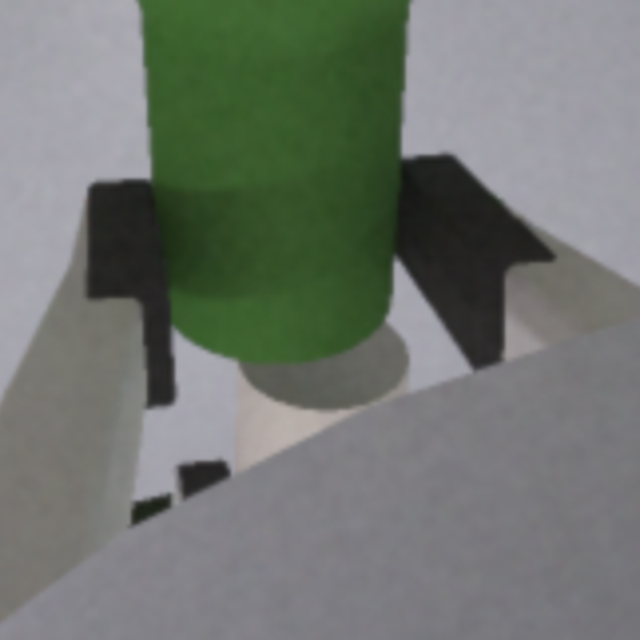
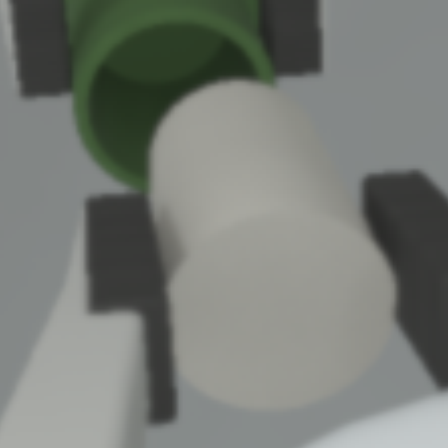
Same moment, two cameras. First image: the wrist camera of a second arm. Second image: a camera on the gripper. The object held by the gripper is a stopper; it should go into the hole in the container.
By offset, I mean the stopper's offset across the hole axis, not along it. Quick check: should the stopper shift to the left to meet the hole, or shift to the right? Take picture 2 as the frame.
It should shift to the left.
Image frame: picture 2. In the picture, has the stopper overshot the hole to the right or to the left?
It has overshot to the right.
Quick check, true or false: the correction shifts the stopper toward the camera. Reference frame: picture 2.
True
